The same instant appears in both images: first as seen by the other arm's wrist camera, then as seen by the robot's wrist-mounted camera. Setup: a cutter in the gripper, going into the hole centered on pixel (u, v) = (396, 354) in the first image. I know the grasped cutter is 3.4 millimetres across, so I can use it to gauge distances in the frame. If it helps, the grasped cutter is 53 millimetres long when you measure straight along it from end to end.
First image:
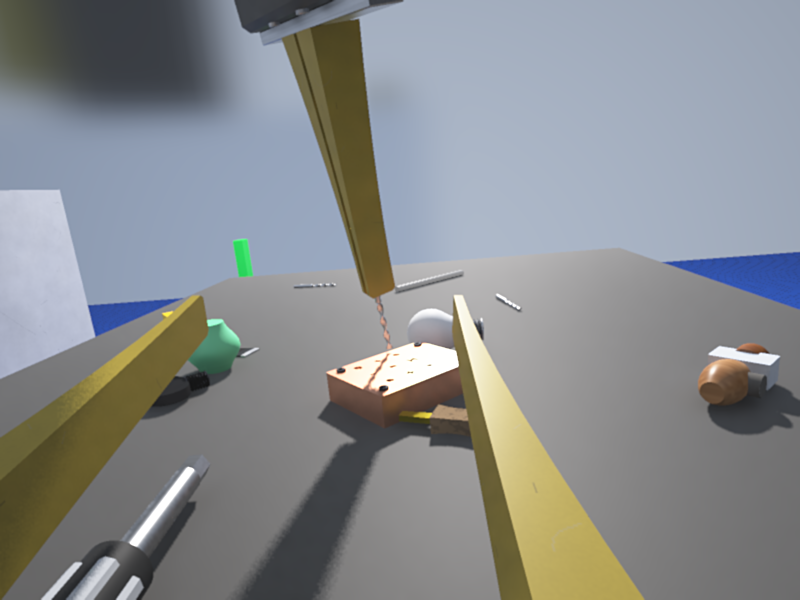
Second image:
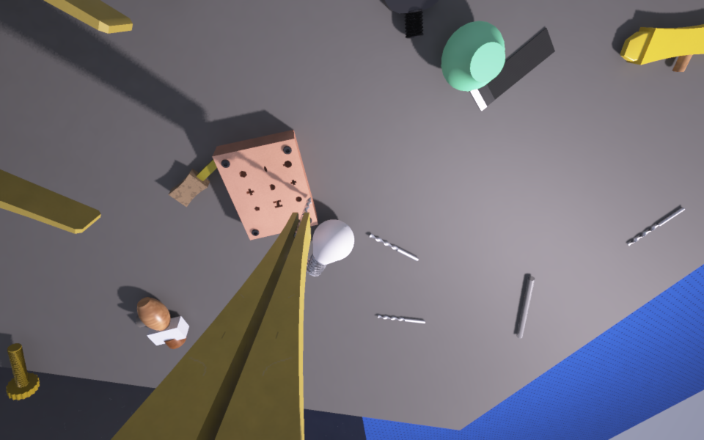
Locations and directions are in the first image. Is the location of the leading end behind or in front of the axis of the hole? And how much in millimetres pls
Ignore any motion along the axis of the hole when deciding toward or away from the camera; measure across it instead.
behind, 6.1 mm
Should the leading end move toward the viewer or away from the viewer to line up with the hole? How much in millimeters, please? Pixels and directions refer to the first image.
toward, 6.1 mm
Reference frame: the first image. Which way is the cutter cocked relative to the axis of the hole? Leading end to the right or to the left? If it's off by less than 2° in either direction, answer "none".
right
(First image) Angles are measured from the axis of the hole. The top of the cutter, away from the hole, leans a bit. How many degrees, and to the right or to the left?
6° to the left
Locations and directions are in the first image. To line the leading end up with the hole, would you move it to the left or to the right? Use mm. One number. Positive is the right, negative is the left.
+3.2
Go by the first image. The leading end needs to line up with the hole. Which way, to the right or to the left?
right
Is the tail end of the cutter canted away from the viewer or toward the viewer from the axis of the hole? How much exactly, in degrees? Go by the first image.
toward, 14°
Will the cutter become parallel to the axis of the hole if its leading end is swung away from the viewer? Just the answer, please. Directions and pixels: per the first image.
no
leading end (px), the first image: [389, 348]
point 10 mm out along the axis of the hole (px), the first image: [394, 336]
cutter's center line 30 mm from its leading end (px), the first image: [378, 300]
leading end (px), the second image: [309, 199]
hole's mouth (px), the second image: [298, 199]
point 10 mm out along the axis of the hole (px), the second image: [299, 207]
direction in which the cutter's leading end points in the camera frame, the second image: [0.00, -0.39, 0.92]
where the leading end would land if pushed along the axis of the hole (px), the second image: [309, 198]
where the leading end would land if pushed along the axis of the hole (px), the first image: [389, 351]
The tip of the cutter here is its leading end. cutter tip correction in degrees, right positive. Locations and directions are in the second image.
-9
